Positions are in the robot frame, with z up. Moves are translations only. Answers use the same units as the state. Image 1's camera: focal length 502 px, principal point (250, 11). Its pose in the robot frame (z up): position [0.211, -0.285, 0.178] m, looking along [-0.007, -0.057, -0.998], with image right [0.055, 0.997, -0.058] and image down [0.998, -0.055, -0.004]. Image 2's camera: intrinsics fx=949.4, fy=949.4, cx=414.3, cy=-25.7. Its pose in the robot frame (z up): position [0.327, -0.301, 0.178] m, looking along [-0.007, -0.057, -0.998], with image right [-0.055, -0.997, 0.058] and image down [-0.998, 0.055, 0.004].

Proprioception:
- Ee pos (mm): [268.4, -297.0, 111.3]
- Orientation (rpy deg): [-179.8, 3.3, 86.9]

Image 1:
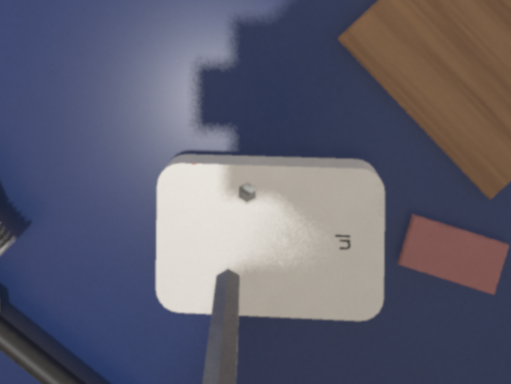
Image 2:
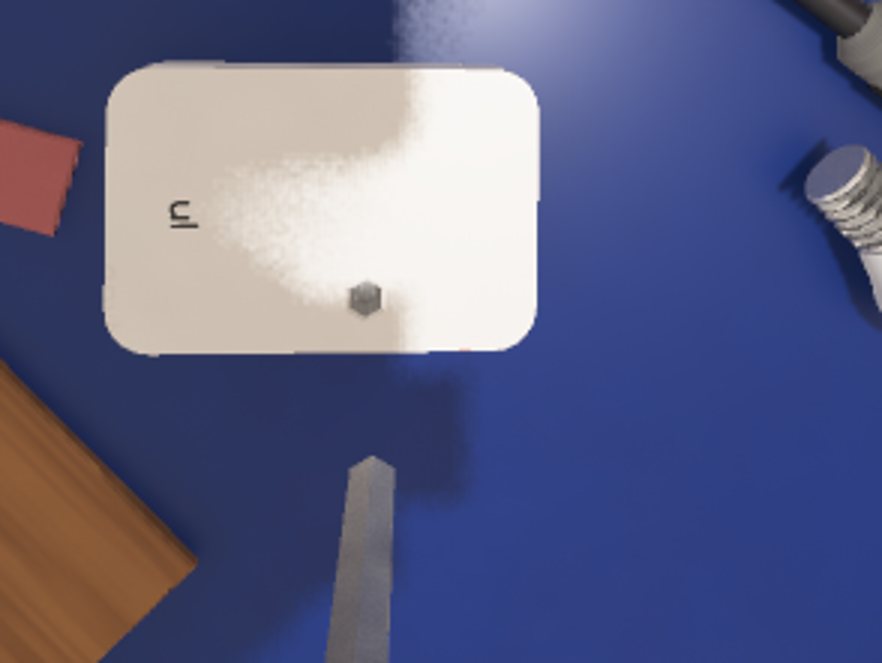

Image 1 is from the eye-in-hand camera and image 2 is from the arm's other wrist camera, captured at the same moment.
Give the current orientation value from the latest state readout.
[-179.8, 3.3, 86.9]
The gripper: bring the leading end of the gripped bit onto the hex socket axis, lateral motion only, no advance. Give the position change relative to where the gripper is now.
[1.1, 0.4, 0.0]
